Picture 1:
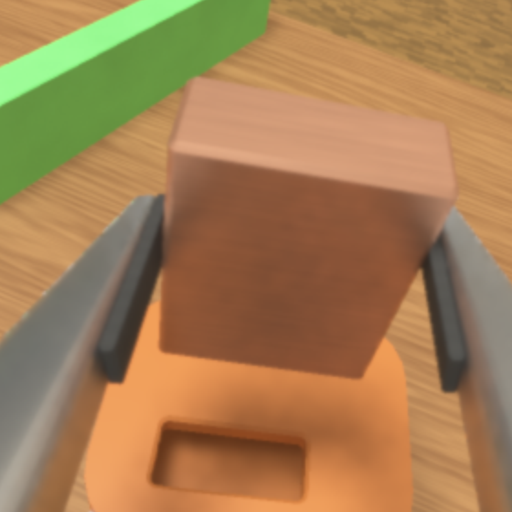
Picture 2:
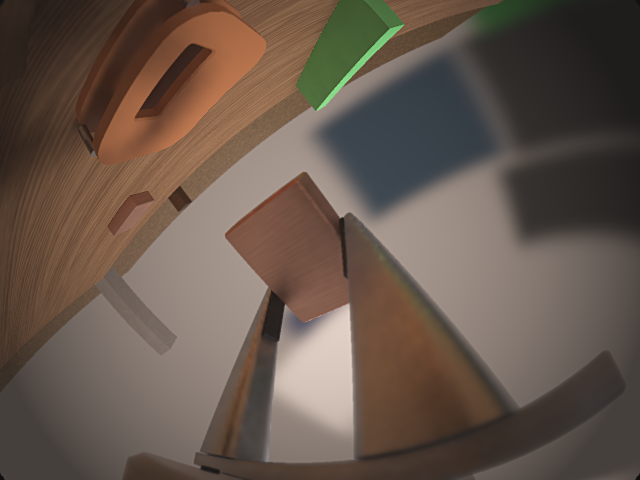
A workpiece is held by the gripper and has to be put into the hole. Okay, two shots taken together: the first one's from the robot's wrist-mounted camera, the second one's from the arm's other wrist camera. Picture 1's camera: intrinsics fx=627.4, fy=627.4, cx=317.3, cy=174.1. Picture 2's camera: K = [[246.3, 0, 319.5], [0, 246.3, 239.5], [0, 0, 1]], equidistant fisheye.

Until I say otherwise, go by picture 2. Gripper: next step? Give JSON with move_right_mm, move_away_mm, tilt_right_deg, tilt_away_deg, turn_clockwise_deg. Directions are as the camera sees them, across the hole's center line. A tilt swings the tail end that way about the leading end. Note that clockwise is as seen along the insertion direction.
{"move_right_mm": -0.1, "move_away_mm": -0.1, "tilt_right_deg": 0, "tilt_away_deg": 0, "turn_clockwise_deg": 0}
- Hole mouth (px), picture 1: (232,458)
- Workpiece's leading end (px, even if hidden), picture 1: (265,332)
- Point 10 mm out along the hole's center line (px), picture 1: (236,443)
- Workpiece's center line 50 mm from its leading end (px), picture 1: (317,142)
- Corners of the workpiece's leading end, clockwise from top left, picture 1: (177,289), (357,316), (357,377), (163,350)
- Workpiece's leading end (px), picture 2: (262,202)
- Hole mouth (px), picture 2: (172,84)
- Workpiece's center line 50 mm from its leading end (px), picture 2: (337,294)
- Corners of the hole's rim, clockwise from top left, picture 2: (191,43), (215,52), (159,117), (134,120)
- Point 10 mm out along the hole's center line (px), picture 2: (183,100)
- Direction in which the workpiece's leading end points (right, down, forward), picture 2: [-0.58, -0.76, -0.30]
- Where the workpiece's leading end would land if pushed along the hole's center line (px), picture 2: (172,84)
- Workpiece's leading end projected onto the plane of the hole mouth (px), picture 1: (231,457)

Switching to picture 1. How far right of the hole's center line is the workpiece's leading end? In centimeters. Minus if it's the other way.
-0.01
